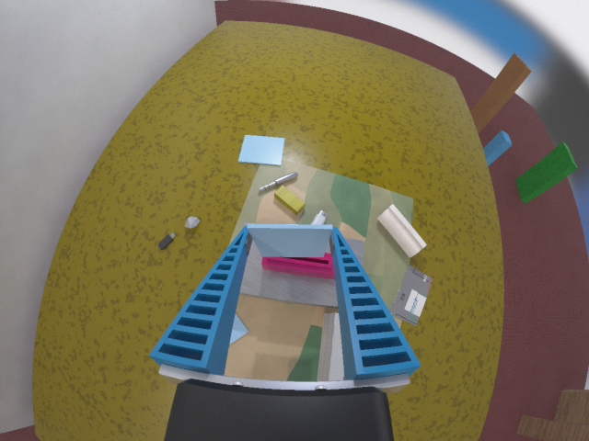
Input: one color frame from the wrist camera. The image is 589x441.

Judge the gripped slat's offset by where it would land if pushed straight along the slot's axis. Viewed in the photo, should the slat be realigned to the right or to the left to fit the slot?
Right

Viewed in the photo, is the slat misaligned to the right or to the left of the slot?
Left

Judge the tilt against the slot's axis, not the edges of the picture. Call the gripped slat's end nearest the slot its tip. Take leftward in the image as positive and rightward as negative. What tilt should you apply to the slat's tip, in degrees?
6°

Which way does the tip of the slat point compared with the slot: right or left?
Right

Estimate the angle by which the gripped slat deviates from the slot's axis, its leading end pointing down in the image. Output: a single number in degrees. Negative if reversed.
3

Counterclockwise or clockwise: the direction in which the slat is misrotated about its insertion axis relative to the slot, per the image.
counterclockwise

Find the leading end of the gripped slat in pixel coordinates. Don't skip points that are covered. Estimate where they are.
[292, 255]

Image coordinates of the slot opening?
[300, 258]

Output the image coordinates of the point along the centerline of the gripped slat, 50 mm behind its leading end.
[290, 238]

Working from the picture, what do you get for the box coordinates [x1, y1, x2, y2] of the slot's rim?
[271, 252, 328, 264]

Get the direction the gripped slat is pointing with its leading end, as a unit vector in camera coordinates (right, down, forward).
[0.01, 0.41, 0.91]

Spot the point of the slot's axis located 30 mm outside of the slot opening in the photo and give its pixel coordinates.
[303, 251]

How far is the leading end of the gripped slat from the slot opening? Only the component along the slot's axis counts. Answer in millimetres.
Hard to tell when looking along the axis: probably 7 to 34 mm. A side view would help.

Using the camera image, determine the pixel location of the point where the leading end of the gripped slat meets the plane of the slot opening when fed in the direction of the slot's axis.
[291, 259]
